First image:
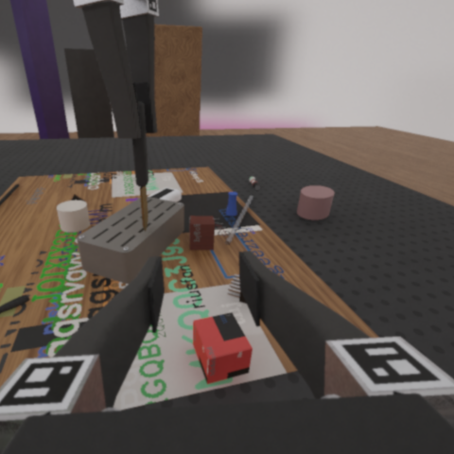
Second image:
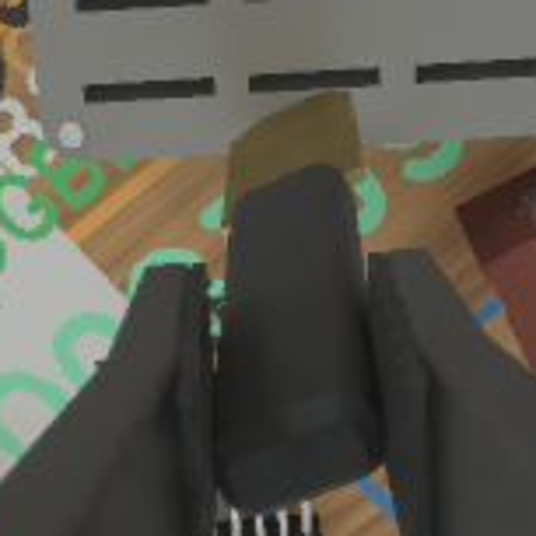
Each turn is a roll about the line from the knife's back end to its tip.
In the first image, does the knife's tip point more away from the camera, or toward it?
Away

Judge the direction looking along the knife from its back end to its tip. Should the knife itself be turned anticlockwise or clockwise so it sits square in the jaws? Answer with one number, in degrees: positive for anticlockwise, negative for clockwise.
-23

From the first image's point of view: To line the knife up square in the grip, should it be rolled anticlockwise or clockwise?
Clockwise

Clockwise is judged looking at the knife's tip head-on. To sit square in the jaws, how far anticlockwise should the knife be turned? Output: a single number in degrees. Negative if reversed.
23

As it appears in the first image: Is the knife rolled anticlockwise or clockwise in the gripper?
Anticlockwise
